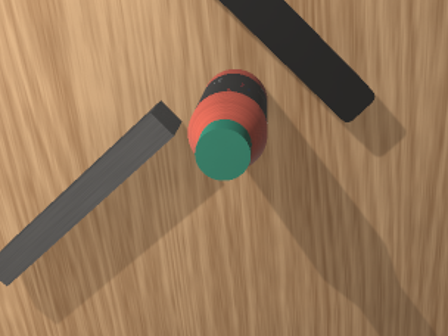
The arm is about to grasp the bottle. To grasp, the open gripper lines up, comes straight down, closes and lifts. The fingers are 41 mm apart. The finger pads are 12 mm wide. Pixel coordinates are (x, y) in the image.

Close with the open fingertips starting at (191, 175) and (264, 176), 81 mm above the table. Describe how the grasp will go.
It slips out as the fingers close.
